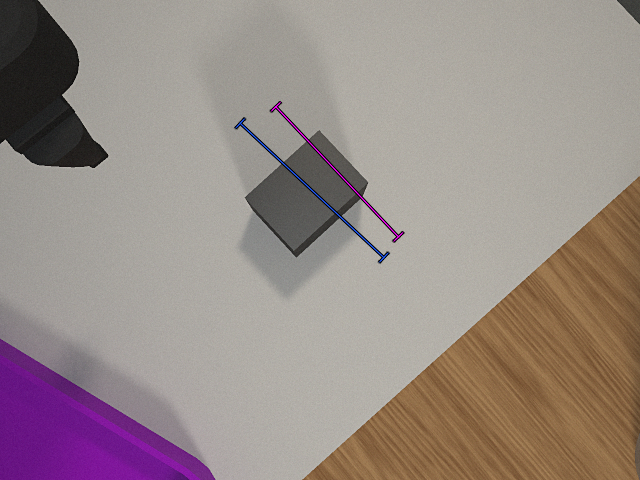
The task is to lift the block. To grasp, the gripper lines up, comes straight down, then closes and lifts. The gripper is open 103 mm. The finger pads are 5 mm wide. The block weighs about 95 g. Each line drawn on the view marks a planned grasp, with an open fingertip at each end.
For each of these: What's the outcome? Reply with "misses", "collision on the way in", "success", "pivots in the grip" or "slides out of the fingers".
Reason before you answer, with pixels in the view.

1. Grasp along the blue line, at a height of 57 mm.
Open fingertips: [240, 123] and [383, 257]
Way in: clear.
Between the pads: nothing. They close 6 mm short of it.
Answer: misses
